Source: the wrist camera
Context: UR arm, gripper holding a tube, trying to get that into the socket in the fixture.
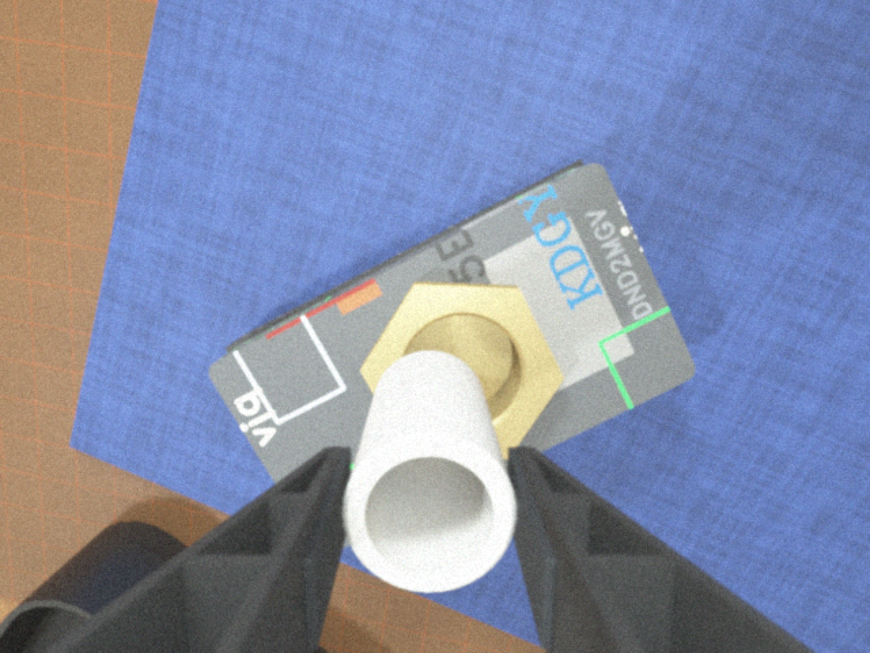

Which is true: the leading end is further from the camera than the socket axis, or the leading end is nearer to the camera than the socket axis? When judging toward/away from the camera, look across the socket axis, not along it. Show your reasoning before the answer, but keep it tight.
Leading end at (429, 404), socket at (462, 374)
Gap along the axis ≈ 15.1 mm
Pushed straight in, it lands at (429, 386)
Its miss has a component of 9.2 px further from the camera
Scale that way ≈ 3.45 px/mm
Offset = 9.2 / 3.45 = 2.7 mm
Final answer: Further
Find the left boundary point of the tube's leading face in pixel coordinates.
(374, 410)
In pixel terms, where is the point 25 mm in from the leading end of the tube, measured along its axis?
(429, 444)
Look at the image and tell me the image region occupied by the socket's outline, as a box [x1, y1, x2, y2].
[403, 316, 521, 430]
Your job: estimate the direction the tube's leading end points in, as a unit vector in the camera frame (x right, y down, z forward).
[0.00, -0.18, 0.98]
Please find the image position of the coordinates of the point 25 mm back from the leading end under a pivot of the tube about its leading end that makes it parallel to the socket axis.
(429, 444)
